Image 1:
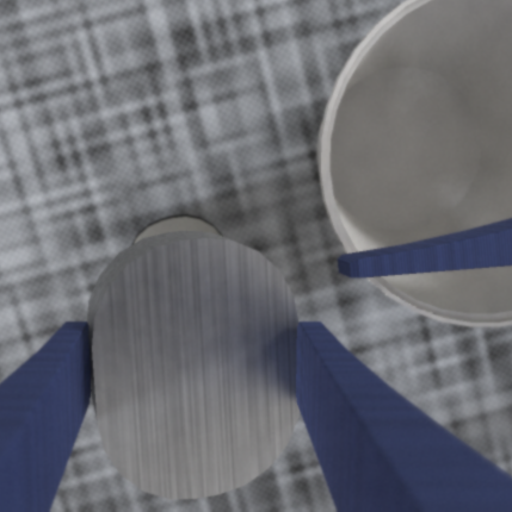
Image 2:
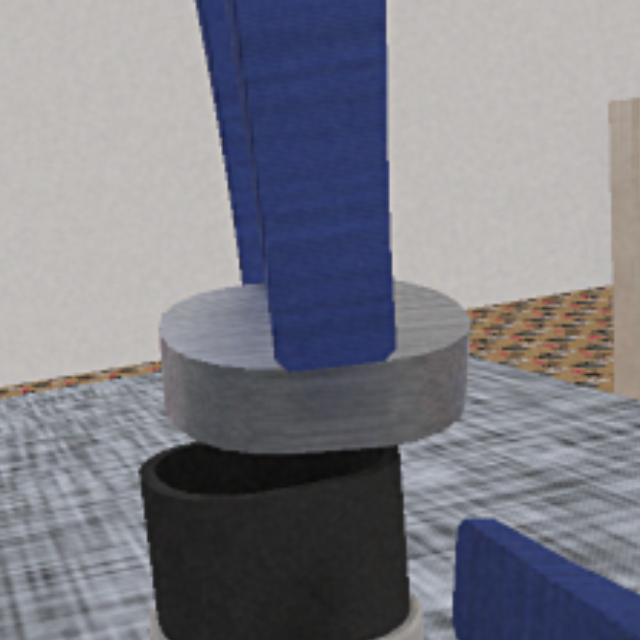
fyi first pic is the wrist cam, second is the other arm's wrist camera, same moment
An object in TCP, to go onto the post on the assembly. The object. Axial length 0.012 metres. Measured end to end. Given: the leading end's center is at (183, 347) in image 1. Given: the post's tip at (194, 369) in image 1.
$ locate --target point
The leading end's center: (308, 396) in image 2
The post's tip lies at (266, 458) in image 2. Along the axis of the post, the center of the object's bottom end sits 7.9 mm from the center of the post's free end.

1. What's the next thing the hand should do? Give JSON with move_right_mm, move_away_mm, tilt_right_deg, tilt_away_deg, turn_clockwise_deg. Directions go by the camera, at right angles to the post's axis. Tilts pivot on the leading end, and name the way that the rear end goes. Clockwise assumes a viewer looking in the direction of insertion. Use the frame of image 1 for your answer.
{"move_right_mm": 1.5, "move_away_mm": 7.2, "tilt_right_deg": -12, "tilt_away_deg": 2, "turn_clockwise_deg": -12}
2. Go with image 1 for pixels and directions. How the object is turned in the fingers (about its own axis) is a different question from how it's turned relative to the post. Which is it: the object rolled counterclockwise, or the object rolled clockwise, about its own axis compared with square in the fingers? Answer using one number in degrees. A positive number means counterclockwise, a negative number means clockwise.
3
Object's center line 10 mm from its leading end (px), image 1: (198, 365)
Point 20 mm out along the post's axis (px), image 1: (200, 417)
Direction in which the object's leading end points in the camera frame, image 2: [0.10, 0.92, 0.38]
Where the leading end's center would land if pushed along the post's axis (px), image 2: (313, 449)
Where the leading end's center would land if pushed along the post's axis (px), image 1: (182, 333)
